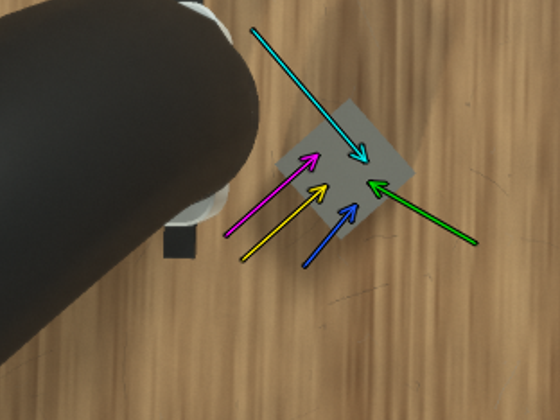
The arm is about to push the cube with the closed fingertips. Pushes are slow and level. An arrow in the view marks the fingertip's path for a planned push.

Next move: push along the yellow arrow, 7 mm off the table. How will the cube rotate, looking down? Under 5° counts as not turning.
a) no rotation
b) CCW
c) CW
a
